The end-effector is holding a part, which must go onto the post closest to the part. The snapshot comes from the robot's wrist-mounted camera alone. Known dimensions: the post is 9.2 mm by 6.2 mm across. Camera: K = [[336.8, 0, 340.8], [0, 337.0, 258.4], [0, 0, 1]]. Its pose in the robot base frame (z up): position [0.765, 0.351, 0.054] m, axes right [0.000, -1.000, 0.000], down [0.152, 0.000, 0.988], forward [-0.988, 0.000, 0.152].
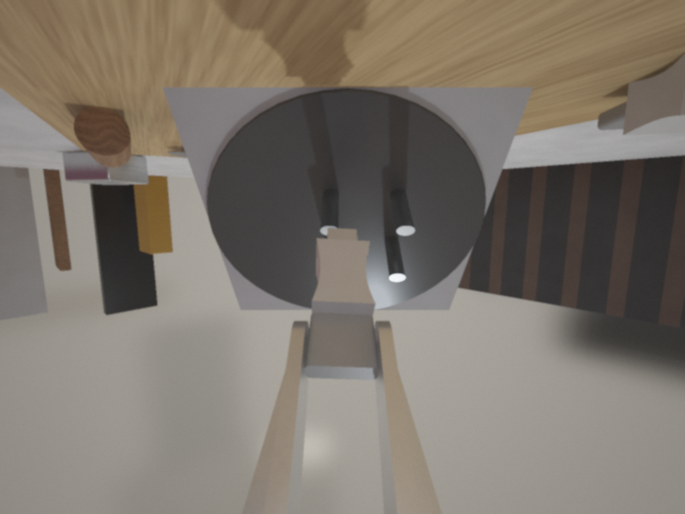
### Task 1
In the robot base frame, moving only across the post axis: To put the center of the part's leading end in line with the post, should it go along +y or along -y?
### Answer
+y

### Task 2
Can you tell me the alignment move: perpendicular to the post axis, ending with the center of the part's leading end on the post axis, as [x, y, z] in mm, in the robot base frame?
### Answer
[-0.2, 6.0, 0.3]

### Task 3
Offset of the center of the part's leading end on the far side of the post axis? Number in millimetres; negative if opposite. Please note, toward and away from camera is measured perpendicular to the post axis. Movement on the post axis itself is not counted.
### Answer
-0.5

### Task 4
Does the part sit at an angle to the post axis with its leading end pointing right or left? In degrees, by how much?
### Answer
0 degrees

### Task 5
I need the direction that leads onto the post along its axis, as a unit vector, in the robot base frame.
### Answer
[-0.81, 0.00, -0.59]

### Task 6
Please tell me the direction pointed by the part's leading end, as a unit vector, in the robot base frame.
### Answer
[-0.81, 0.00, -0.58]

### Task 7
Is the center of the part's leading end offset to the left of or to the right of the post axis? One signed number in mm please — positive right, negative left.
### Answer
6.0

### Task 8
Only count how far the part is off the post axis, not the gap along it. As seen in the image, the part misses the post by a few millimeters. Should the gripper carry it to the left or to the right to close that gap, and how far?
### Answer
To the left, 6.0 mm

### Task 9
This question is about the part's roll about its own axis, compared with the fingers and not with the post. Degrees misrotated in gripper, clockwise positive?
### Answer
+4°

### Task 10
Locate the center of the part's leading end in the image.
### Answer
(341, 237)

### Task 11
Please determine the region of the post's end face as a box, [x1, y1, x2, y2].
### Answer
[320, 225, 338, 235]

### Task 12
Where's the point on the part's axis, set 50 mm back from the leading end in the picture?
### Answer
(341, 322)

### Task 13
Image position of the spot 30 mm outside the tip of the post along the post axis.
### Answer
(327, 275)

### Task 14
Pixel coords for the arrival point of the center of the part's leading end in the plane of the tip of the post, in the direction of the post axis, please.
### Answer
(341, 230)
